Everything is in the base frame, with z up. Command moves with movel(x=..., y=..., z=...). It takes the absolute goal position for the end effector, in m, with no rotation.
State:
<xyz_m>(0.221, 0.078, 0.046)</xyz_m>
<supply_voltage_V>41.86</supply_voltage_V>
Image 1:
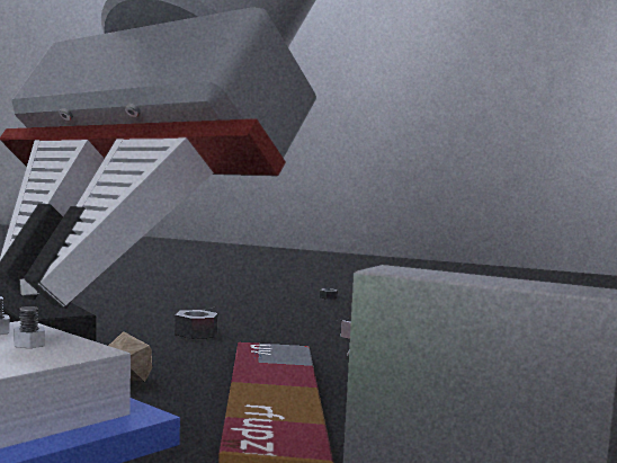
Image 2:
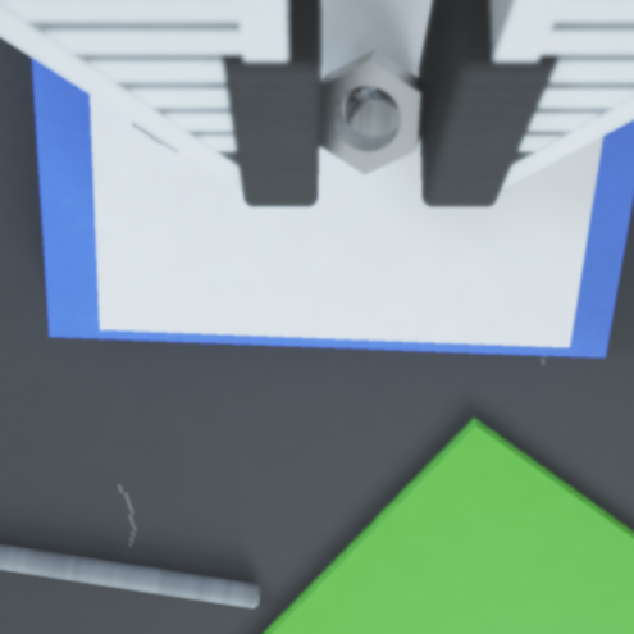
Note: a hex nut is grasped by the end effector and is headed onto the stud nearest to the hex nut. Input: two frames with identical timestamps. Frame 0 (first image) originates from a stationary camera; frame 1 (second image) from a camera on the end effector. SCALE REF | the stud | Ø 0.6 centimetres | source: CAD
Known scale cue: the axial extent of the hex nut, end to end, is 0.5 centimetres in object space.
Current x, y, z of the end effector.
(0.221, 0.078, 0.046)
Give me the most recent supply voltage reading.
41.86 V
